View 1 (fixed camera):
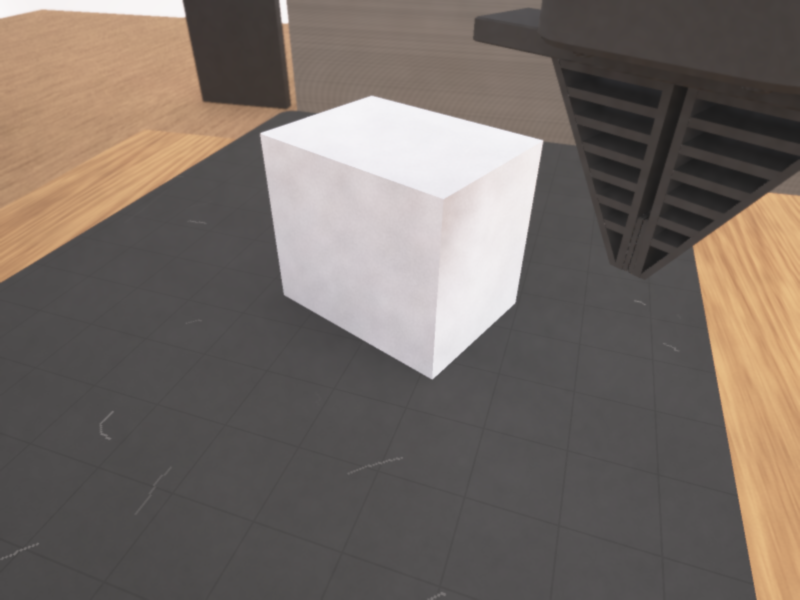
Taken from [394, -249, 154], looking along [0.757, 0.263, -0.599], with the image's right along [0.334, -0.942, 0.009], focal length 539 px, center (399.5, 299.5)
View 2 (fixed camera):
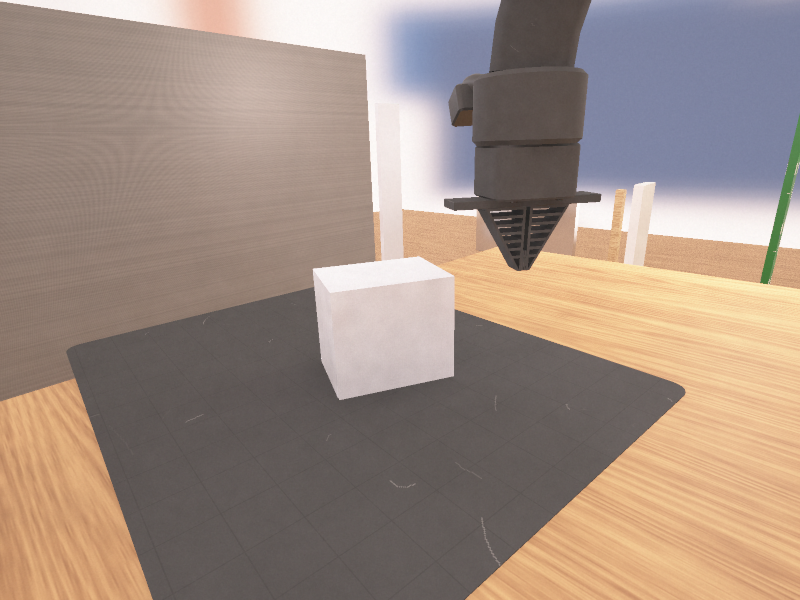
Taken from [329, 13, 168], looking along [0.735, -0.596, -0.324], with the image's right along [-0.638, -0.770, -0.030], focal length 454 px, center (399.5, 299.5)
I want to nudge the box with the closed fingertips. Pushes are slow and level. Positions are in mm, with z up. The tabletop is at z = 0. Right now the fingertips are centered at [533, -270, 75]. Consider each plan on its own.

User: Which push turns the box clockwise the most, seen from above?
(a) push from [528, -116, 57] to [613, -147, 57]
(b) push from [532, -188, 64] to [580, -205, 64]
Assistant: (a)

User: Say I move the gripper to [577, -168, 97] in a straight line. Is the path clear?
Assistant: Yes.
